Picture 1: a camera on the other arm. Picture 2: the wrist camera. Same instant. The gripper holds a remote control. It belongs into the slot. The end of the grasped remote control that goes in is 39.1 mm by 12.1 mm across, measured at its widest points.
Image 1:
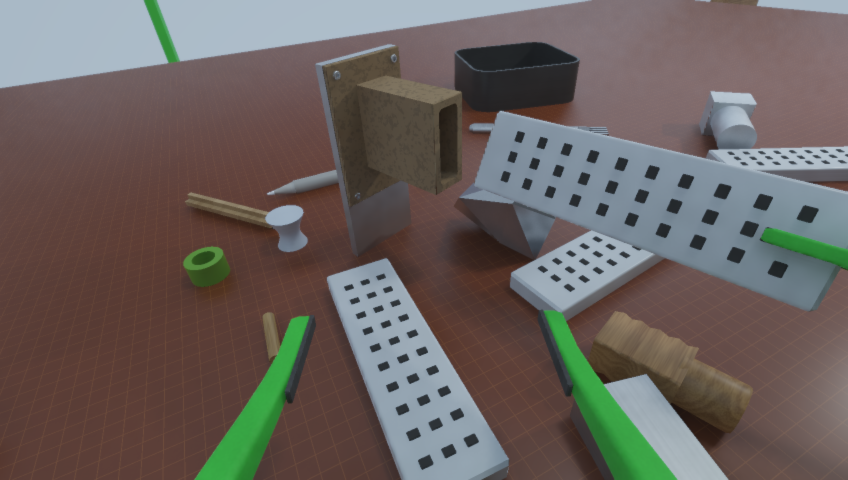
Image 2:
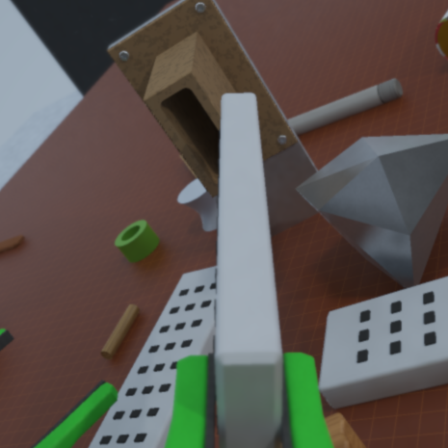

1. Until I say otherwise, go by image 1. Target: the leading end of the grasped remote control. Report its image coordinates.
(489, 150)
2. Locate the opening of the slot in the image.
(448, 145)
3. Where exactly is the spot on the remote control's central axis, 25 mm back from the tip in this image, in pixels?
(532, 163)
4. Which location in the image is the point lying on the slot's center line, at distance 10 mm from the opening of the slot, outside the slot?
(464, 150)
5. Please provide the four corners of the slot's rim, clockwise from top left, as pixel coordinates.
(438, 110), (457, 102), (457, 176), (441, 186)
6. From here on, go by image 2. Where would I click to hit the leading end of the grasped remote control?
(239, 143)
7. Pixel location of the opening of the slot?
(202, 137)
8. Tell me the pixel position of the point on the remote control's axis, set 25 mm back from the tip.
(240, 173)
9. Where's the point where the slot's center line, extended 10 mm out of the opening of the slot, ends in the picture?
(201, 148)
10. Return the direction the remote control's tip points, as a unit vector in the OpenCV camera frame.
[-0.02, -0.51, 0.86]
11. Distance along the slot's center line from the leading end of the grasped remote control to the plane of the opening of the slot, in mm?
15 mm
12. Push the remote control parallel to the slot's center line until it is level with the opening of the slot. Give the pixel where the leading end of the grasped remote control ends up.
(239, 127)
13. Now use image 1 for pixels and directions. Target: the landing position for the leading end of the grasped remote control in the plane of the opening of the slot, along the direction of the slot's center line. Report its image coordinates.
(466, 143)
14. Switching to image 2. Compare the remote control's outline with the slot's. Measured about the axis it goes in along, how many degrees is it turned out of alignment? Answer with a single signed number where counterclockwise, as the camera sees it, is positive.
-30 degrees
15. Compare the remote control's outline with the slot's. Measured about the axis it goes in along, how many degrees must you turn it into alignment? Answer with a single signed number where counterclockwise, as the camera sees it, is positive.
+30 degrees
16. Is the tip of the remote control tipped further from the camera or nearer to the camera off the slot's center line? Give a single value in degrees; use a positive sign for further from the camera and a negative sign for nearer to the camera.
0
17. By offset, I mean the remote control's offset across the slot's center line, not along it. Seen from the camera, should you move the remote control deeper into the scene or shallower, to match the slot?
Deeper
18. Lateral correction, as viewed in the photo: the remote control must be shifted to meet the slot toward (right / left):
Left
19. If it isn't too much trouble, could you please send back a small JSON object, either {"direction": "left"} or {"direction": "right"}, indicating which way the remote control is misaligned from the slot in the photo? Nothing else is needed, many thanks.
{"direction": "right"}
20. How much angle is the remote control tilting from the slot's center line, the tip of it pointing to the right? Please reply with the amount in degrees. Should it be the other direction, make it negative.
0
